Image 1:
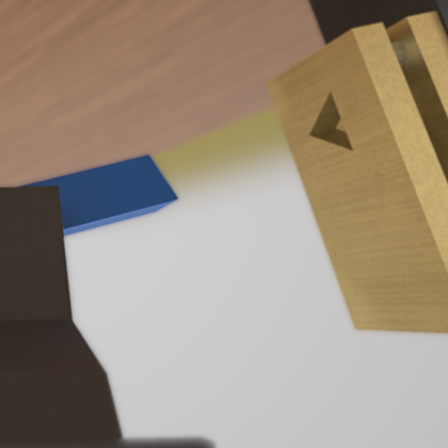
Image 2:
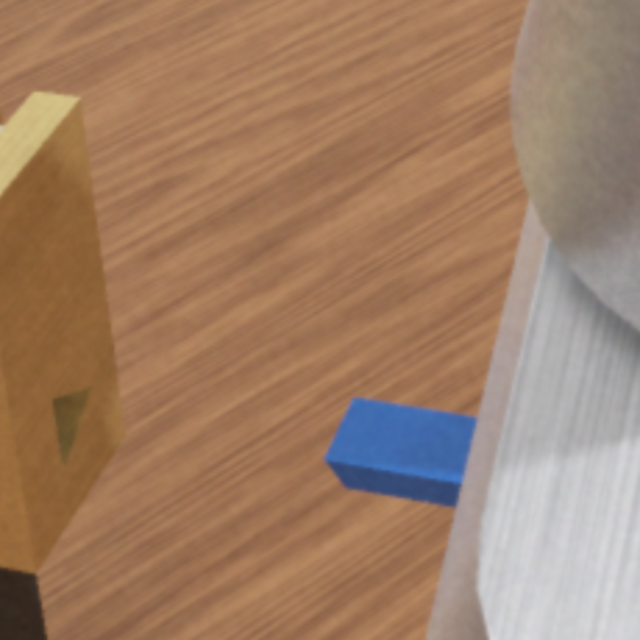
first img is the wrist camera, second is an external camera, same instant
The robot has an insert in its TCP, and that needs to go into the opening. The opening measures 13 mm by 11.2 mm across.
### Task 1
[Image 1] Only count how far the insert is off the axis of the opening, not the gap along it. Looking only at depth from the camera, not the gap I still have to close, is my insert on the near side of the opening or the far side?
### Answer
It's on the near side.

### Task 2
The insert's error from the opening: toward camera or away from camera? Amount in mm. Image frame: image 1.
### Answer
Toward camera, 1 mm.

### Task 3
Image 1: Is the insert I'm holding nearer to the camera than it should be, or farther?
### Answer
It's nearer than it should be.

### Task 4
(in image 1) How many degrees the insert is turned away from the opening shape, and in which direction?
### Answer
33° counterclockwise

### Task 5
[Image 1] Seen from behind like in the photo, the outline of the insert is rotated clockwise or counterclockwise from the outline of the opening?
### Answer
counterclockwise

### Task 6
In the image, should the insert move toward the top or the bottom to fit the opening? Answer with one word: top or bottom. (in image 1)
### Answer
top

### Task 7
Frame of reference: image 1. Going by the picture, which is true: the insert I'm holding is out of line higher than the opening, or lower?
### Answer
lower
